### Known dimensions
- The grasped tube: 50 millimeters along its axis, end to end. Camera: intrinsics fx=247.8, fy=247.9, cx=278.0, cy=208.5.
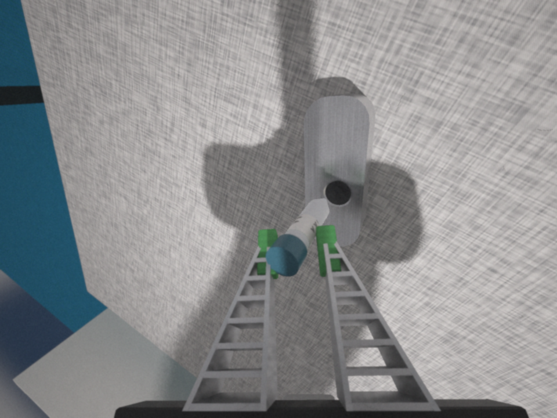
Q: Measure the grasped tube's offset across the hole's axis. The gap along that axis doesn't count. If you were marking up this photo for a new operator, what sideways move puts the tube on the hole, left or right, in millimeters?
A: Right, 4 mm
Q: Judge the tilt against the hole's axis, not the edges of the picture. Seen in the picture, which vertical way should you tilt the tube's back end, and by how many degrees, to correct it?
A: Up, 2°
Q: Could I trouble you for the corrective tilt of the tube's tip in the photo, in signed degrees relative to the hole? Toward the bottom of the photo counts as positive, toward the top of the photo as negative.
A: +2°
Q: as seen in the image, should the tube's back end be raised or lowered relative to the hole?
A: it should be raised.
